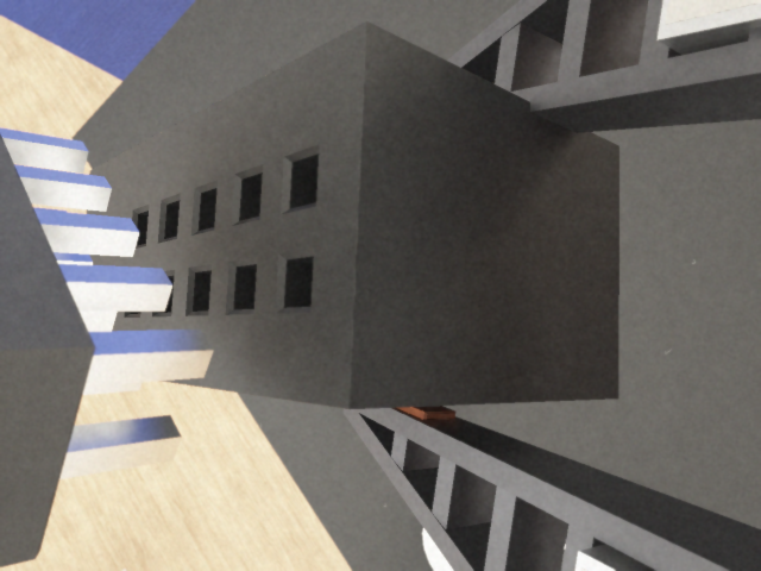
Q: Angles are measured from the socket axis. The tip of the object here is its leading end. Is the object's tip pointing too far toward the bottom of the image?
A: No
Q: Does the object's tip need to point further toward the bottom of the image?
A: Yes
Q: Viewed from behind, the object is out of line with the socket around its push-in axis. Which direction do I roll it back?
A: Counterclockwise
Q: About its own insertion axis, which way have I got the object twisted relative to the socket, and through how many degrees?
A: Clockwise, through 36 degrees.
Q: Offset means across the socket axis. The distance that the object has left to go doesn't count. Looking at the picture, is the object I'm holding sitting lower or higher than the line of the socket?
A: lower
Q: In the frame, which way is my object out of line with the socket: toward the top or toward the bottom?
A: bottom
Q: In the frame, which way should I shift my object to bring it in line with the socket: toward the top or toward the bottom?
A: top
